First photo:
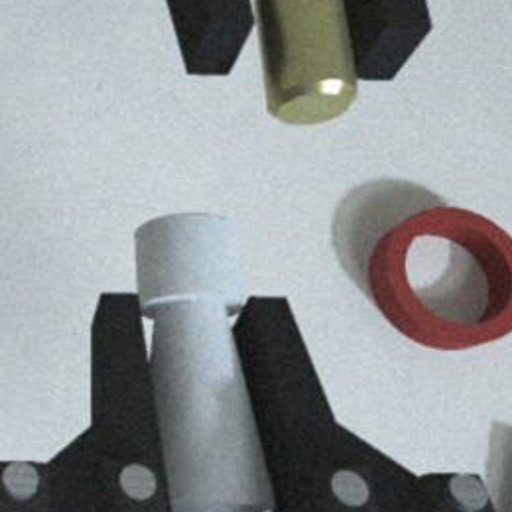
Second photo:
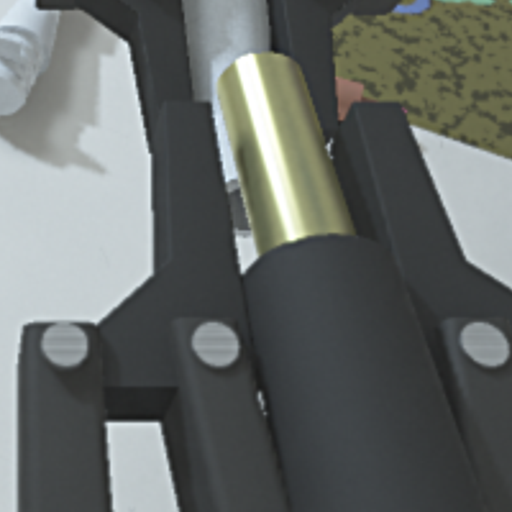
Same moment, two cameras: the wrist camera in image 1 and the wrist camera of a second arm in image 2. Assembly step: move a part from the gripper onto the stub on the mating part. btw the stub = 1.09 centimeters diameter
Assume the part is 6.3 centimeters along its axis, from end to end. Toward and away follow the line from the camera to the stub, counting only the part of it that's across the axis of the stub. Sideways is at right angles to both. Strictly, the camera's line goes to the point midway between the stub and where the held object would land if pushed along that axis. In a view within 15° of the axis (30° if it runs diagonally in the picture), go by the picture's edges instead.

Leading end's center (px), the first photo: [184, 231]
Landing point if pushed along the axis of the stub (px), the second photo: [261, 233]
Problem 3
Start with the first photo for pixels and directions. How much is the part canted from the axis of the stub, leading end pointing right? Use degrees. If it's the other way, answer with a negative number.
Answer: 1
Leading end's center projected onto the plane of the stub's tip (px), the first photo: [182, 204]
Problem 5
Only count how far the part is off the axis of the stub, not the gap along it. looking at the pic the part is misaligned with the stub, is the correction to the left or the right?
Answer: to the right
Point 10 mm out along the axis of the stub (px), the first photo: [323, 180]
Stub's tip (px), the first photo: [313, 109]
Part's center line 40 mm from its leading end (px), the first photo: [201, 482]
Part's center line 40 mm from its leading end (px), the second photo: [215, 27]
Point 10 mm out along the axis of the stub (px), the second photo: [242, 25]
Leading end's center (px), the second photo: [254, 208]
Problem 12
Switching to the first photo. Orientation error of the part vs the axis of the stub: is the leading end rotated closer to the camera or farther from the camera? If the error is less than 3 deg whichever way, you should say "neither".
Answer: neither
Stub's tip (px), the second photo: [257, 77]
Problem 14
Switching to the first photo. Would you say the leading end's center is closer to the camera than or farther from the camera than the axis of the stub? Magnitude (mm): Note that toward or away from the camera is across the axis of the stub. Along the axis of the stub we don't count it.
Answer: Farther, 27.8 mm
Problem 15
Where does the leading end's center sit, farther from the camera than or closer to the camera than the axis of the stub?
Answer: Farther
